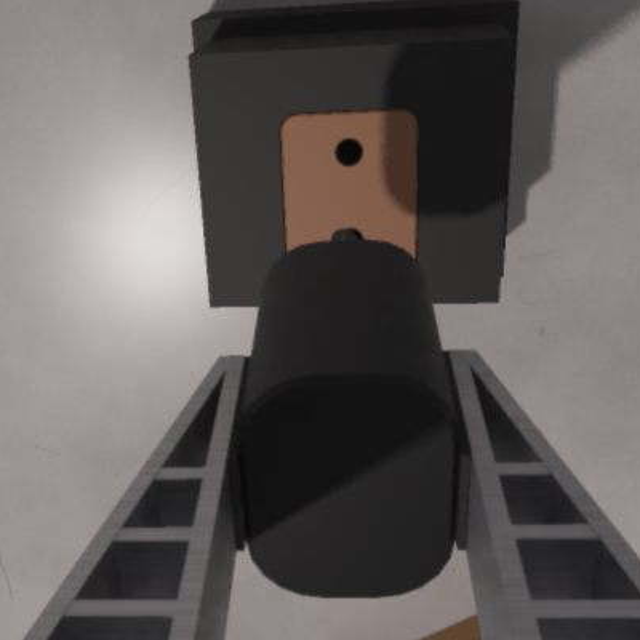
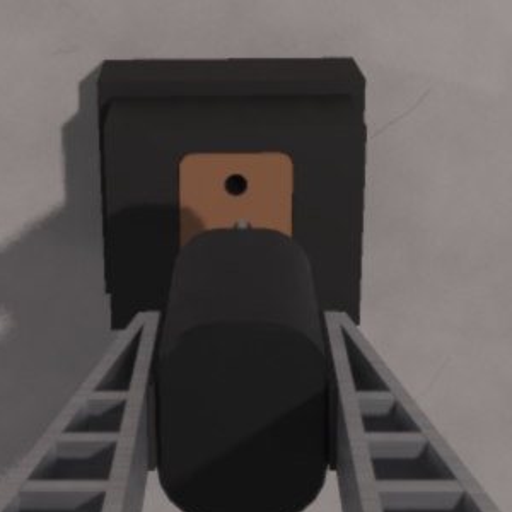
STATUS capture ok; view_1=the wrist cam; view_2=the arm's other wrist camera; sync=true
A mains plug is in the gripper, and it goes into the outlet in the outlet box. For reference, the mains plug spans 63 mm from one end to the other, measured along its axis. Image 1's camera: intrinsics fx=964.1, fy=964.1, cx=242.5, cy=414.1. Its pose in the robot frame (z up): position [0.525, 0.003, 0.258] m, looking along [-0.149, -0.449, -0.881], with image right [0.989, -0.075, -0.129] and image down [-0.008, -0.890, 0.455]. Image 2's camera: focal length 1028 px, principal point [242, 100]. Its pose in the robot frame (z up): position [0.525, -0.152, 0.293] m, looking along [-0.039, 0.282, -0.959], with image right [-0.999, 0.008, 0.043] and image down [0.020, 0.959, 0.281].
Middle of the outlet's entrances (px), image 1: [349, 197]
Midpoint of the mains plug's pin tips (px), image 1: [344, 290]
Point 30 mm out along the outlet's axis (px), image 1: [344, 239]
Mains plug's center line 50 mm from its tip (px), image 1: [347, 442]
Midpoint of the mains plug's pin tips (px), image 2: [242, 272]
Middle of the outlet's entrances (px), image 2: [236, 220]
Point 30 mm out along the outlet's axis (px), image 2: [241, 273]
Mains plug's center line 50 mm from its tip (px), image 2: [242, 387]
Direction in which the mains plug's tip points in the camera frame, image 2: [0.00, -0.21, 0.98]
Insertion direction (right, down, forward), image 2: [-0.04, -0.28, 0.96]
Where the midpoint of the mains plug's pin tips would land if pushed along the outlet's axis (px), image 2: [234, 198]
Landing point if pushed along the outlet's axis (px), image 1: [351, 224]

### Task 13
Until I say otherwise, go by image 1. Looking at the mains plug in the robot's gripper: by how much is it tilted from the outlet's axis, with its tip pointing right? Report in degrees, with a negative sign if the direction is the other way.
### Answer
-3

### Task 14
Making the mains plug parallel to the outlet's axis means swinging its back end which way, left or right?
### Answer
Left

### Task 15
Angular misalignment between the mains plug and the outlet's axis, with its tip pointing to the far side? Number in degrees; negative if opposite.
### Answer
-4

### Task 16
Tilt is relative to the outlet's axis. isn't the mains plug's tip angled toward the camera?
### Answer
yes

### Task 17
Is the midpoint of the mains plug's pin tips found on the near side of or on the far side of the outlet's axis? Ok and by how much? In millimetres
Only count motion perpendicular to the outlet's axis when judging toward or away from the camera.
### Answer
Far side, 5.8 mm

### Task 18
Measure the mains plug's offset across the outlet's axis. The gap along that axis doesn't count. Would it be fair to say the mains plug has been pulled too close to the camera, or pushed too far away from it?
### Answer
pushed
